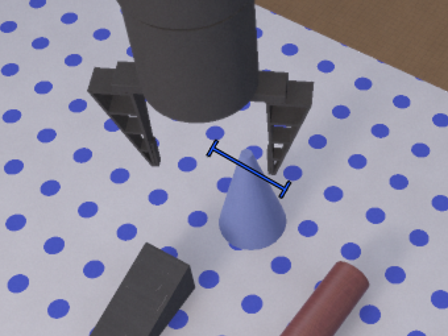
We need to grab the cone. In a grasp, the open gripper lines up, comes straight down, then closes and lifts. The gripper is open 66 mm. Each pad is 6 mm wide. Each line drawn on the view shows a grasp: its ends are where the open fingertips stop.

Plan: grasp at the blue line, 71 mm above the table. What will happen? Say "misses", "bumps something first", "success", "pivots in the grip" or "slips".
success
